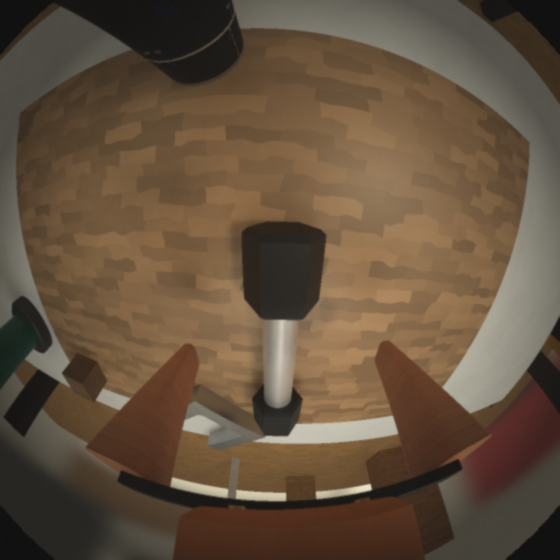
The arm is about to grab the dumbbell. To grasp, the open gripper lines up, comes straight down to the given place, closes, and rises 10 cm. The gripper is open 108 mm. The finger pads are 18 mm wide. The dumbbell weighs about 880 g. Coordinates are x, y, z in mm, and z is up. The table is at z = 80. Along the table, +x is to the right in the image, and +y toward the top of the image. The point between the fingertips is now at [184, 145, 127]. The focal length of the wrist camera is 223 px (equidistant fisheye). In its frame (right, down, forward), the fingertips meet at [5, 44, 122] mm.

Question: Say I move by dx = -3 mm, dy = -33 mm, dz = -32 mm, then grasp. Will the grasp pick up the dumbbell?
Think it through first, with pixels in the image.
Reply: Open fingertips: [213, 355] and [349, 353]
Their height above the table: 15 mm
Way in: clear.
The fingers overlap it by 17 mm from their tips.
Width at the pads: 24 mm
Once gripped, the pads press on it head-on.
Weight: about 880 g
Center of mass: [279, 360], 2 mm horizontally from the middle of where it's gripped
The pads can hold that.
Answer: Yes.

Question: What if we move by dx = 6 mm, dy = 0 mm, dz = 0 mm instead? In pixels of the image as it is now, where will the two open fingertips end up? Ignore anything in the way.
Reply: [206, 354] and [385, 350]

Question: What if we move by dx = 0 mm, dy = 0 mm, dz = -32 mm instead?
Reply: [209, 323] and [362, 321]

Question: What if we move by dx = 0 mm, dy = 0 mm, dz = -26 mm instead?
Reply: [207, 327] and [364, 325]

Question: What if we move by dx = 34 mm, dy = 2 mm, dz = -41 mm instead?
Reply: [258, 313] and [397, 309]

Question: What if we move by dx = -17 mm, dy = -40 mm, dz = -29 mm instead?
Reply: [198, 363] and [333, 364]

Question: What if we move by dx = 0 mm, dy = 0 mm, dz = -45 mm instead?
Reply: [214, 312] and [356, 311]
